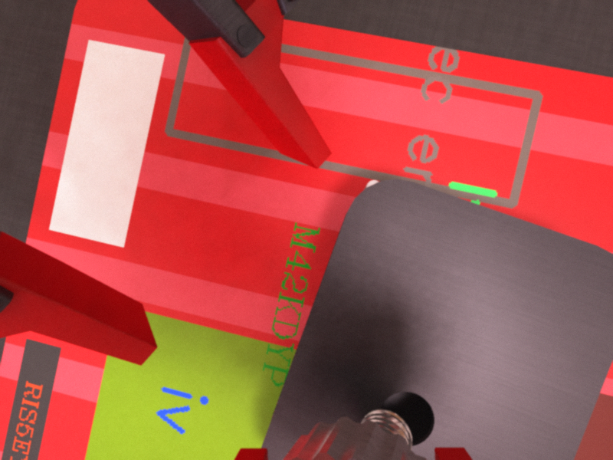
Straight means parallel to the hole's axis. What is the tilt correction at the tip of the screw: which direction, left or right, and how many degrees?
Left, 17°

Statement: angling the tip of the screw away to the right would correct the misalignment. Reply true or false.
false

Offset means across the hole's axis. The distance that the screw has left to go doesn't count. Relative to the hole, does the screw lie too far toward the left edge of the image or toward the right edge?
It lies too far toward the left edge.

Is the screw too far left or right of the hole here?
left

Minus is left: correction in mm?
7.4 mm
